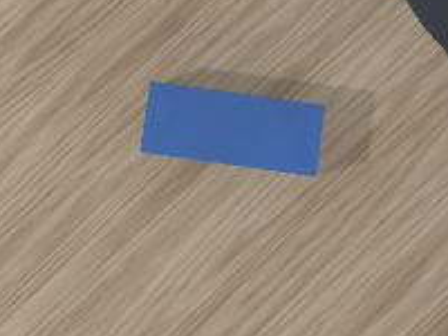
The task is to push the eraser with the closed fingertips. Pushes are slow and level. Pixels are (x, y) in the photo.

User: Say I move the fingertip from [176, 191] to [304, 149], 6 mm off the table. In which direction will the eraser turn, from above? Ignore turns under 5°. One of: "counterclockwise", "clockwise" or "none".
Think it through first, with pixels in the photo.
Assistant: In the photo, it goes mostly right.
The center of mass is at [232, 129].
The push's line passes below the center of mass.
Pushing right, below the center of mass, turns it counterclockwise.
Answer: counterclockwise
